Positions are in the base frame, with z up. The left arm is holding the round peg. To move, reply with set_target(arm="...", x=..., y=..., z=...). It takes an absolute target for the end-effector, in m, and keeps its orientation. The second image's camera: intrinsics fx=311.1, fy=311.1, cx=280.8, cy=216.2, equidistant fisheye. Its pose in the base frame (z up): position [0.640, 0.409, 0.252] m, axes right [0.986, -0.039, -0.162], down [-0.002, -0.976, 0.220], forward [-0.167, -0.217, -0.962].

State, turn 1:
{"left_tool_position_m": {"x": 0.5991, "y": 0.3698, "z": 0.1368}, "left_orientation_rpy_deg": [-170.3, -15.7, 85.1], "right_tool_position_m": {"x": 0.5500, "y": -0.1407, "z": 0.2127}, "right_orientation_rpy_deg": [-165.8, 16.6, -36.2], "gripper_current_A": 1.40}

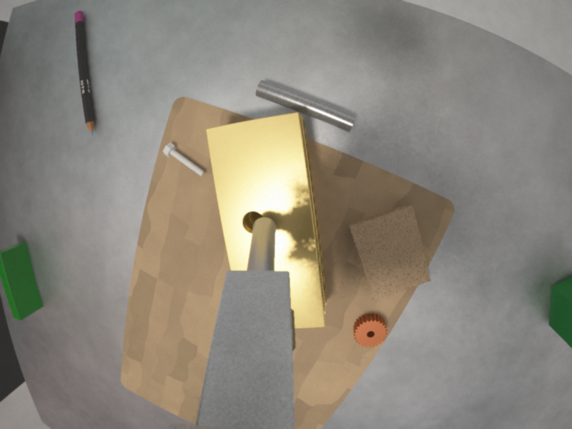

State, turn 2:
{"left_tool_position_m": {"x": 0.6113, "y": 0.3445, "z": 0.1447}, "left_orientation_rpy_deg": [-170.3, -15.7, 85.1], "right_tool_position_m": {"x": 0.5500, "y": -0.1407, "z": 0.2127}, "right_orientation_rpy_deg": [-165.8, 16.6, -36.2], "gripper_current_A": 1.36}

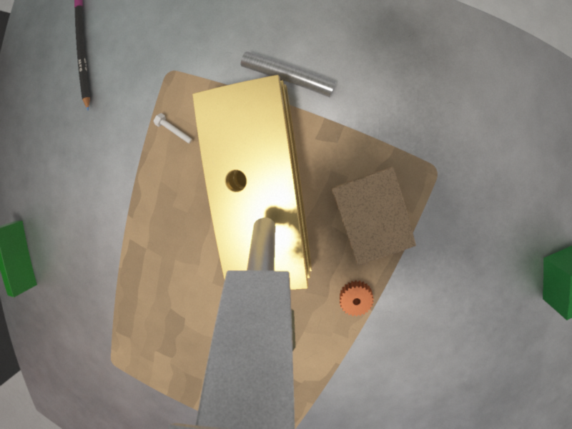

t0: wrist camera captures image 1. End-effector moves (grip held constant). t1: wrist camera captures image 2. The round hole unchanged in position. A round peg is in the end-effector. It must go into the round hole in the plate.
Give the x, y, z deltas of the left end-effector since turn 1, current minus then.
{"x": 0.0122, "y": -0.0253, "z": 0.0079}
